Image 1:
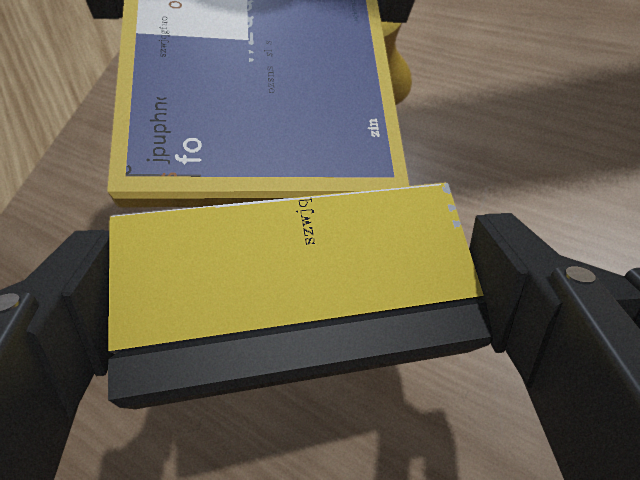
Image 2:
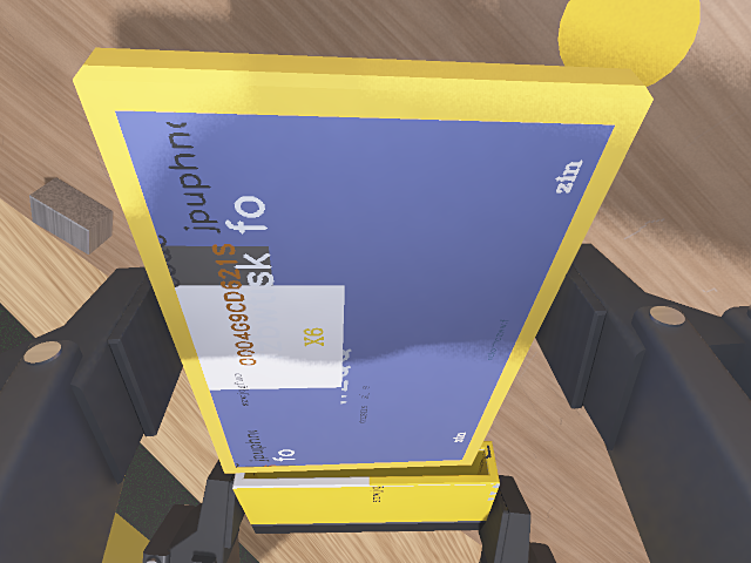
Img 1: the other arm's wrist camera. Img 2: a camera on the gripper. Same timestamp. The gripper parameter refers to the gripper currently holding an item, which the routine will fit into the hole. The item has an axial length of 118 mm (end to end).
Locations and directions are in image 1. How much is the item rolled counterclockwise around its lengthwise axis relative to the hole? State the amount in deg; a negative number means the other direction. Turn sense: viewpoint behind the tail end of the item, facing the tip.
3.0

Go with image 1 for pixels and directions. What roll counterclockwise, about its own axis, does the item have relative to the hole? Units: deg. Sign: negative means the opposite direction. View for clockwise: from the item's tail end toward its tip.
3.0

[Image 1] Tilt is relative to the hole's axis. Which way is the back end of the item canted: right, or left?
It's canted right.

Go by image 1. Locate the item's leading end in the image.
(267,202)

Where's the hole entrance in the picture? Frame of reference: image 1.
(288,210)

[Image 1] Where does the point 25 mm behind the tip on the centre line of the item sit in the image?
(263,116)

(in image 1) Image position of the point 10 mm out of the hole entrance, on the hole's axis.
(282,175)

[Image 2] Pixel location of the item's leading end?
(350,458)

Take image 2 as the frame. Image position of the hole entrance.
(366,463)

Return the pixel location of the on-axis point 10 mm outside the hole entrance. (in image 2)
(365,447)

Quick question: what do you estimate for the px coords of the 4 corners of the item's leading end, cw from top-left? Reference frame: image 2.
(232,454), (463,447), (466,462), (230,470)

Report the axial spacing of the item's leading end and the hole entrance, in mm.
2.9

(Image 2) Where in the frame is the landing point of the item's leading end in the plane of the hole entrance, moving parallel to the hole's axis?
(350,463)

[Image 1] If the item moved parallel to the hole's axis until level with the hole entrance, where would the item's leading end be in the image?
(269,212)

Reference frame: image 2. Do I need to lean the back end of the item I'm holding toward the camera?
No.

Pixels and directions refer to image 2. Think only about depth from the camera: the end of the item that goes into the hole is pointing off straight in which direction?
Away from the camera
